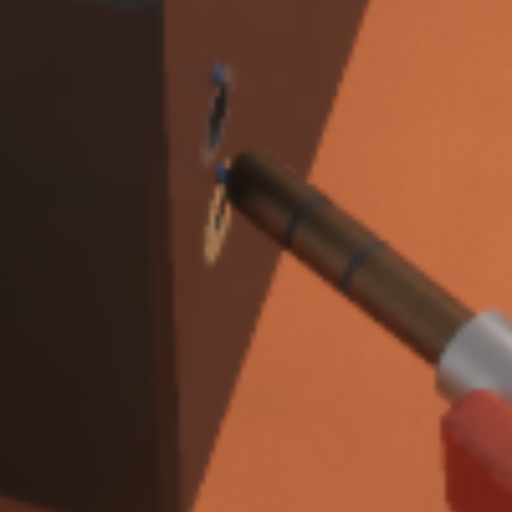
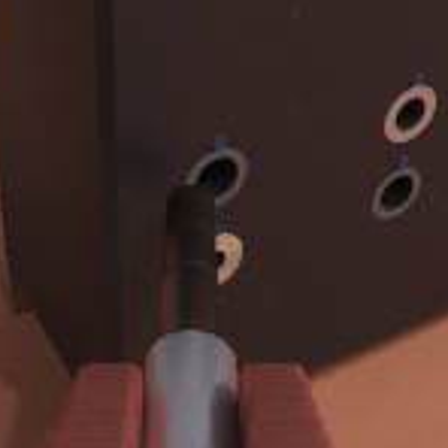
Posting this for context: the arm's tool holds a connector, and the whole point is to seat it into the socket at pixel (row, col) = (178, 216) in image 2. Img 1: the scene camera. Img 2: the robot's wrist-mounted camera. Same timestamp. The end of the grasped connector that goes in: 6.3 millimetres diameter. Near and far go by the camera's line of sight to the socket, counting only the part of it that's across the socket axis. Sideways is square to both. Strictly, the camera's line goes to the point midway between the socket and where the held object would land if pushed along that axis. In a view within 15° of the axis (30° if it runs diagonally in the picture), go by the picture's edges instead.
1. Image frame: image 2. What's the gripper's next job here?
Swing the connector's back end 22 degrees right and 21 degrees away from the camera, pivoting on its tip. Shift the connector 4.6 mm right and 4.9 mm away from the camera. Then push it straight in.
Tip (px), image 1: x=240, y=170
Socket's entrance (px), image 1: x=217, y=115
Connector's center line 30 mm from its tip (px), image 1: x=471, y=354
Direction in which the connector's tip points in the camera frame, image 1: [-0.63, -0.42, 0.66]
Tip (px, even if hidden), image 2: x=190, y=201
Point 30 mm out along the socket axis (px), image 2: x=350, y=317
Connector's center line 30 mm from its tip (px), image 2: x=190, y=365
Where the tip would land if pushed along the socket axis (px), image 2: x=175, y=183
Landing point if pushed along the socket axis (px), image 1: x=197, y=159
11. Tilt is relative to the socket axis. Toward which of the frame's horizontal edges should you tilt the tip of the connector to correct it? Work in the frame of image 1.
Toward the bottom edge
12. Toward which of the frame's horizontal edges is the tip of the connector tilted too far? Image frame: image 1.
Toward the top edge
